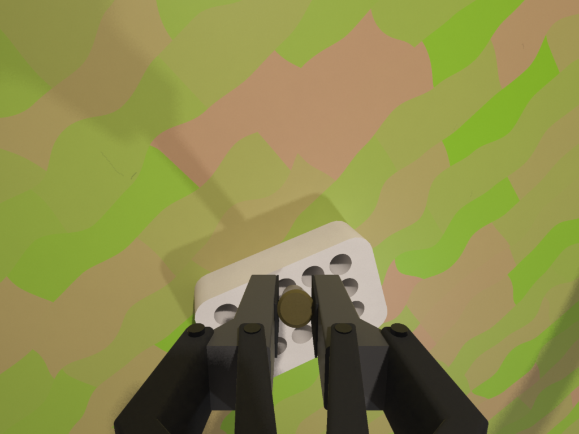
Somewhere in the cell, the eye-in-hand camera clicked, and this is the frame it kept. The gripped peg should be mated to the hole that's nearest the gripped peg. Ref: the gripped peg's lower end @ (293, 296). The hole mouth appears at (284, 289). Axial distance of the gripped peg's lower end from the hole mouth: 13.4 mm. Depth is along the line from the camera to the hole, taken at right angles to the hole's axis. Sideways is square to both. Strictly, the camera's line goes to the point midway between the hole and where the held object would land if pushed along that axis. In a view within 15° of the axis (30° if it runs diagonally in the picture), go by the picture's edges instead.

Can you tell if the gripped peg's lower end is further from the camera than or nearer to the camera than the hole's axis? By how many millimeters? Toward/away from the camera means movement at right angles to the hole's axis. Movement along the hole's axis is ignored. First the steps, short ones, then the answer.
Tip at (293, 296), hole at (284, 289)
Gap along the axis ≈ 13.4 mm
Pushed straight in, it lands at (287, 284)
Its miss has a component of 3.1 px nearer to the camera
Scale that way ≈ 1.43 px/mm
Offset = 3.1 / 1.43 = 2.2 mm
Answer: Nearer, 2.2 mm
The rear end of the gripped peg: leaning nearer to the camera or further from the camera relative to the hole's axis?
Nearer
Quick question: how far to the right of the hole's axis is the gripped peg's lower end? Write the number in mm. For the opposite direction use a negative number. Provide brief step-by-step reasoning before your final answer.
Tip at (293, 296), hole at (284, 289)
Gap along the axis ≈ 13.4 mm
Pushed straight in, it lands at (287, 284)
Its miss has a component of 4.6 px to the right
Scale that way ≈ 1.71 px/mm
Offset = 4.6 / 1.71 = 2.7 mm
Answer: 2.7
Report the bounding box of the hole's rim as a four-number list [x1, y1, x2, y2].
[273, 278, 296, 299]
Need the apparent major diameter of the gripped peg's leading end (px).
20 px
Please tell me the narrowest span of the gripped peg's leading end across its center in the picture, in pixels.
19 px
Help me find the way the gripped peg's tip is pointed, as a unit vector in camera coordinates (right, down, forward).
[0.00, 0.17, 0.99]
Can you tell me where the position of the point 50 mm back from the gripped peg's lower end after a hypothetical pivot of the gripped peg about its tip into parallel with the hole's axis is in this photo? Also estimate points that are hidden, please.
(326, 360)
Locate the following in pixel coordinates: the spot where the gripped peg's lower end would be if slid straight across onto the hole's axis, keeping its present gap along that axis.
(290, 301)
